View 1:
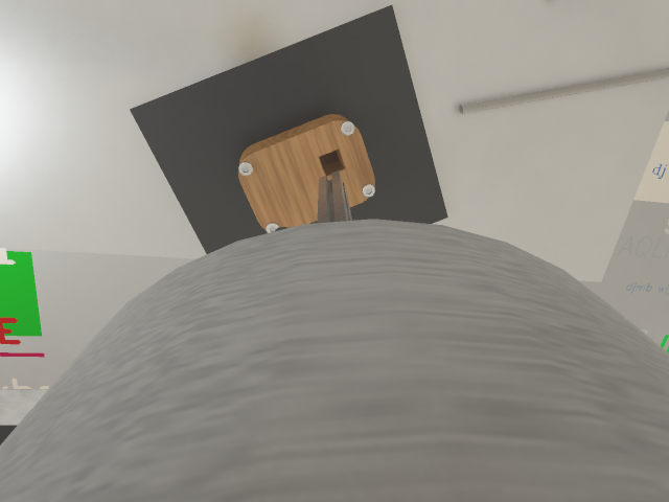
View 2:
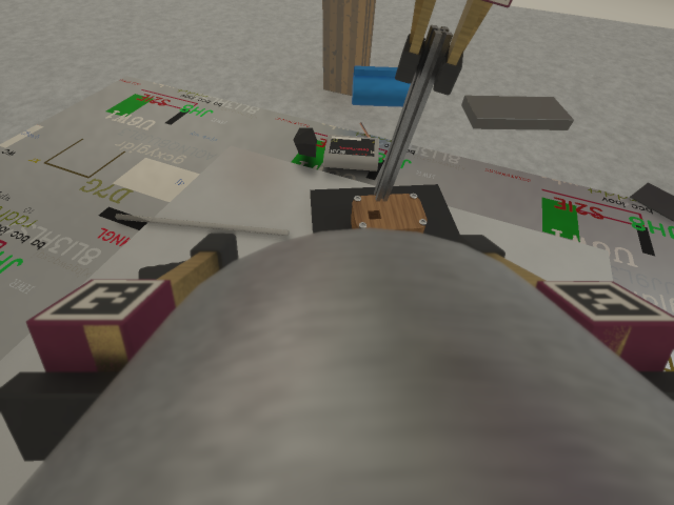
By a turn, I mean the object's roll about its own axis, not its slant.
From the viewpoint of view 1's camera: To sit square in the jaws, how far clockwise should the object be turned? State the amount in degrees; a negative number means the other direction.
22
